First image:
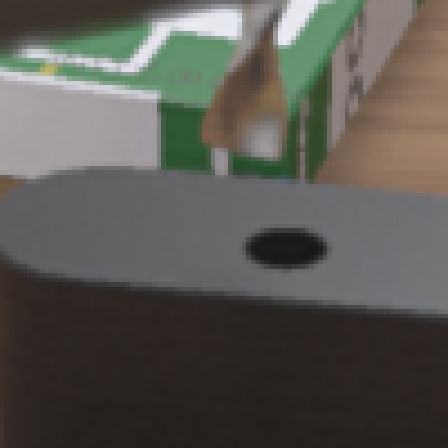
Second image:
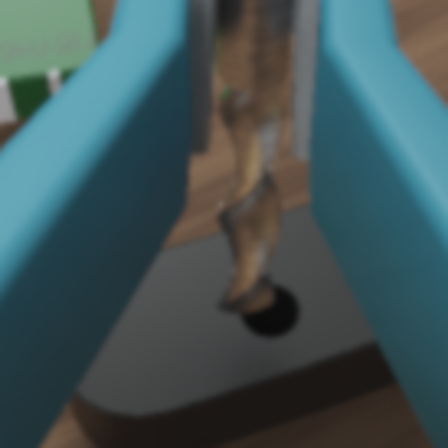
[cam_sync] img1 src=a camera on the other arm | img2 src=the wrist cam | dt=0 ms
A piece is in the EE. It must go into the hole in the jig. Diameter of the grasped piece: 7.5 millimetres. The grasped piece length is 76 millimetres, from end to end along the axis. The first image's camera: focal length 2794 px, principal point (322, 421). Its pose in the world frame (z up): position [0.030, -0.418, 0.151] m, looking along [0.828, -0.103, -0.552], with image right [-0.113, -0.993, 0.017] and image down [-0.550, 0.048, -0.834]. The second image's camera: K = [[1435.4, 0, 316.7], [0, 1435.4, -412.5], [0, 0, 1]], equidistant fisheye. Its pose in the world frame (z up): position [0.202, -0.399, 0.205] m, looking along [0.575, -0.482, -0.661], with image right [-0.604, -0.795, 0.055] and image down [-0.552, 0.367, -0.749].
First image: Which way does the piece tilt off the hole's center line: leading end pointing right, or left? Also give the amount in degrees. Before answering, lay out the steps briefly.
Leading end at (241, 149)
10 mm back along its center line: (257, 40)
If it were straight, that would be at (241, 48)
The difference has a component of 15.3 px right
At about 11.34 px/mm, that's 15.3 / 11.34 = 1.3 mm
Its top leans asin(1.3 / 10) = 7° that way, so its leading end points left
Answer: left, 7 degrees
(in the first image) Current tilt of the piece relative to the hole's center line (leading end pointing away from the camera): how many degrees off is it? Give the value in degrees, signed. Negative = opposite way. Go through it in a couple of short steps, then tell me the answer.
If it were straight, the piece would be seen about 62° from end-on
It's seen about 75° from end-on
Its top leans 75 - 62 = 13° away from the camera, so its leading end points towards the camera
Answer: -13
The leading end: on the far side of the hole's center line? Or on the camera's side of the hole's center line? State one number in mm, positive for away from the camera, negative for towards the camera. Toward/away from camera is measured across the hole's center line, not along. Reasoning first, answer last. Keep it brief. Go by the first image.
The first image: leading end at (241, 149), hole at (286, 248)
The second image: leading end at (245, 301), hole at (270, 310)
Let g be the gap along the axis, d the offset away from the first image's camera, and s the offset to the right in the first image
s ≈ -4.1 mm
In the first image it looks 8.9 mm out along the axis: 0.87 g + 0.5 d = 8.9
In the second image it looks 0.9 mm out along the axis: 0.34 g + 0.77 d + 0.54 s = 0.9
Solving: g = 10.6 mm, d = -0.6 mm
Answer: -0.6
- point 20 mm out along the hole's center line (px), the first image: (288, 51)
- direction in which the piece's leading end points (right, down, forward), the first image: [-0.15, 0.93, 0.34]
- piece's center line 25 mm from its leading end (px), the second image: (249, 175)
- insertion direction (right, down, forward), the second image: [-0.05, 0.75, 0.66]
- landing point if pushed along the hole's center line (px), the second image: (244, 328)
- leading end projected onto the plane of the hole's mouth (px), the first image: (241, 251)
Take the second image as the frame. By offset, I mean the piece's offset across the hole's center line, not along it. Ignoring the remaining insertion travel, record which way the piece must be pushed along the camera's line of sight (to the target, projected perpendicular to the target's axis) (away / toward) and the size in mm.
Away, 2.7 mm
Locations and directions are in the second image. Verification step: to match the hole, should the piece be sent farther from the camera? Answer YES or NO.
YES
